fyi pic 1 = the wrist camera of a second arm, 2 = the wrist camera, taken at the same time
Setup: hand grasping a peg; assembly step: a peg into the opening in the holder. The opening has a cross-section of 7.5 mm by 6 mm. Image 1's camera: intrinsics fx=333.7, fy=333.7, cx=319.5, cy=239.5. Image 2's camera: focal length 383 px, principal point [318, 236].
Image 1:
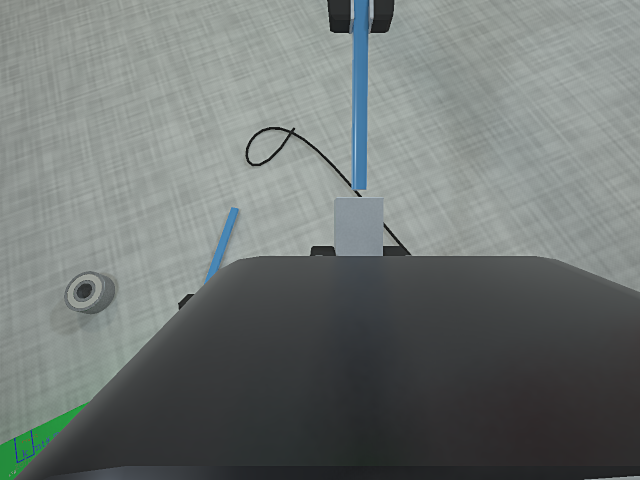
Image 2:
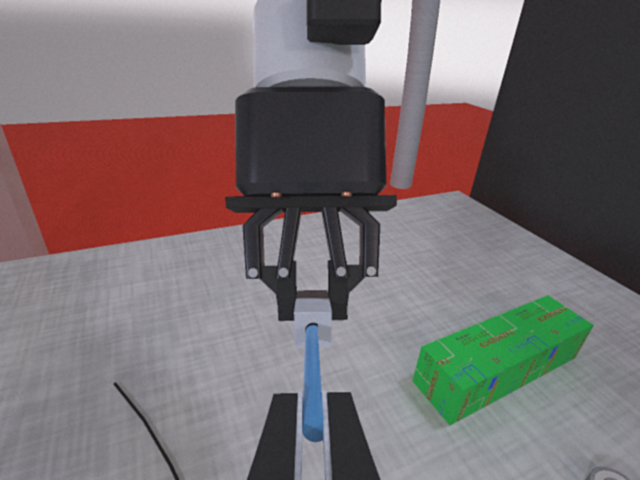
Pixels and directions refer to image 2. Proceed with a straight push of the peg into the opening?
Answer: Yes. It's lined up and straight, so push it straight in.
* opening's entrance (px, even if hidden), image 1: [357, 198]
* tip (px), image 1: [357, 189]
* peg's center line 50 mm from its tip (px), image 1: [358, 51]
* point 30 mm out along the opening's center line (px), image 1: [357, 116]
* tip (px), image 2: [313, 332]
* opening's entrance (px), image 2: [313, 330]
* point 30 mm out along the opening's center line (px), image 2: [313, 357]
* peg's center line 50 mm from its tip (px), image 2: [314, 387]
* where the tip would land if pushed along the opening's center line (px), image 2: [313, 330]
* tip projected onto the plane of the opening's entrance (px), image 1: [357, 198]

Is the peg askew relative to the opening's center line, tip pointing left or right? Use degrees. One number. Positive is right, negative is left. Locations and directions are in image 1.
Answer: 0.0
